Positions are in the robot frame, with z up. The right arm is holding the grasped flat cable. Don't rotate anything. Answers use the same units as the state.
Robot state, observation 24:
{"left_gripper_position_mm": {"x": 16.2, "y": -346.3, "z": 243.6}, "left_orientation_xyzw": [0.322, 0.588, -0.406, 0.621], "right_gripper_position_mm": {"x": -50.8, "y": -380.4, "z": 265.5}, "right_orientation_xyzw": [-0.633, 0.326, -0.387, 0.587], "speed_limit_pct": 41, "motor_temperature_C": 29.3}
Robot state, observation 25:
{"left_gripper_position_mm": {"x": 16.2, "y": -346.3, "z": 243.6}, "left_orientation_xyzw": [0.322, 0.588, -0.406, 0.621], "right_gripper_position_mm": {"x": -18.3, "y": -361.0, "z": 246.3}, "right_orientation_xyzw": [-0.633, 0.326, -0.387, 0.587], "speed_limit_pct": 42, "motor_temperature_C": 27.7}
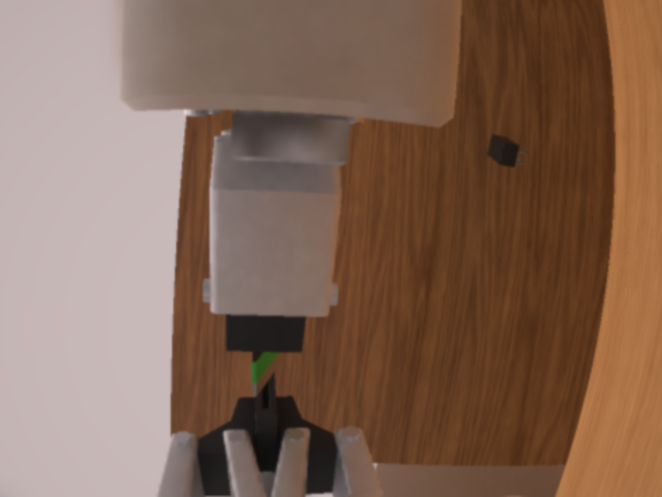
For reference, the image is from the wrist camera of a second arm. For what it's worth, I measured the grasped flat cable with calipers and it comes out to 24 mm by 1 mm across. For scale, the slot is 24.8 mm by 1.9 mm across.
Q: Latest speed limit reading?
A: 42%
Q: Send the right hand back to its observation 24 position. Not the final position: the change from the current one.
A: {"x": -32.5, "y": -19.4, "z": 19.2}
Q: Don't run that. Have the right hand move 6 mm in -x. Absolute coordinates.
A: {"x": -24.3, "y": -361.0, "z": 246.3}
